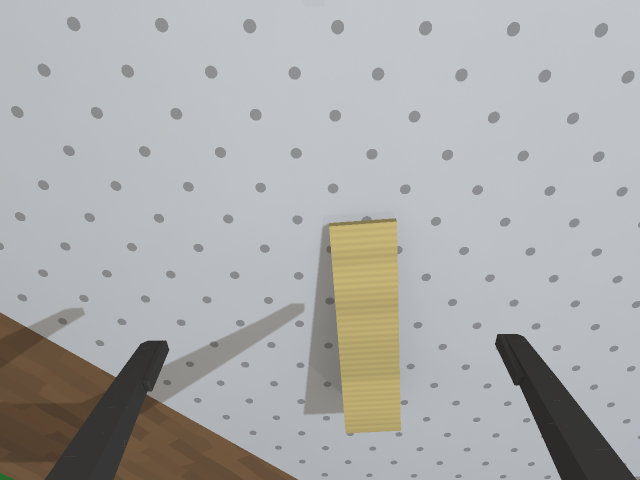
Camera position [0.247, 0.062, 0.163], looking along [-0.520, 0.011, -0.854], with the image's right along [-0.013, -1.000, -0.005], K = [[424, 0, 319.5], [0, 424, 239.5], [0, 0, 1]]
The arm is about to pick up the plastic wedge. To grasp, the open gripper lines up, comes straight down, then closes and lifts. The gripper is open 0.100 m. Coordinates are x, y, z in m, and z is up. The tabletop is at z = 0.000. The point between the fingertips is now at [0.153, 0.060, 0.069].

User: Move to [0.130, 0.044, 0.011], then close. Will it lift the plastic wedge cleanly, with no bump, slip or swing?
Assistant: No.

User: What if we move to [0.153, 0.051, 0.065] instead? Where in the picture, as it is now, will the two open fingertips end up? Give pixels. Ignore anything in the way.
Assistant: [201, 334] and [520, 328]

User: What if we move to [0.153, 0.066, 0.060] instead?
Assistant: [157, 326] and [466, 320]

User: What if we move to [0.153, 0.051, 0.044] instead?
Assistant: [214, 293] and [496, 287]

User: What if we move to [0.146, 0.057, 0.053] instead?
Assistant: [195, 326] and [485, 320]
